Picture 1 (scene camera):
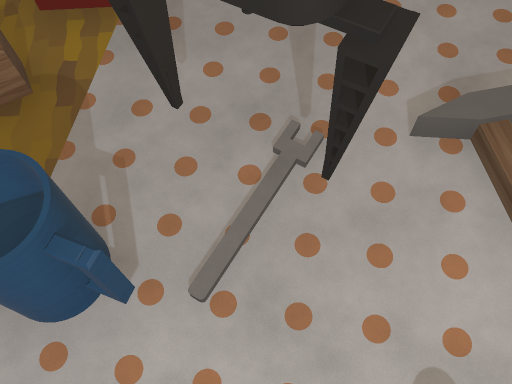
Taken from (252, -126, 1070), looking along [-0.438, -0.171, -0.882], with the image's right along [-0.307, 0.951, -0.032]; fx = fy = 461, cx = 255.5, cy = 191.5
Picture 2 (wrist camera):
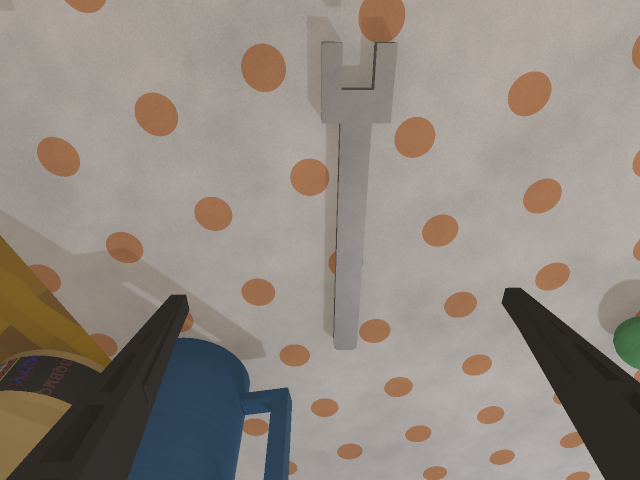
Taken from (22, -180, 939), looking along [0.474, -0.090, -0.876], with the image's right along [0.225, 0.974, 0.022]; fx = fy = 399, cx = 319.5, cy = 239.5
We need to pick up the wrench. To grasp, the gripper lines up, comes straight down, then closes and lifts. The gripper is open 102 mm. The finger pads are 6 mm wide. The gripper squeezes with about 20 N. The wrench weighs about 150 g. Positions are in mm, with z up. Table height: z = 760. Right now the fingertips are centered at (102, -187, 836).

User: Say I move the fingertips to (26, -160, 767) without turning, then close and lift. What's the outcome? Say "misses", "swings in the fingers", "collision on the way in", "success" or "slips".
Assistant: misses

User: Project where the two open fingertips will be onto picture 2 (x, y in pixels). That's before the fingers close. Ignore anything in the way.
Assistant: (228, 21) and (496, 17)

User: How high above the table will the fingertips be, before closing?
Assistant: 7 mm

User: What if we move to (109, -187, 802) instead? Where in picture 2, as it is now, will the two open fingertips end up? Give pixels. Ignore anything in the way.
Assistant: (217, 266) and (468, 261)

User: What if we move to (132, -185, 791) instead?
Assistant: (242, 293) and (465, 288)
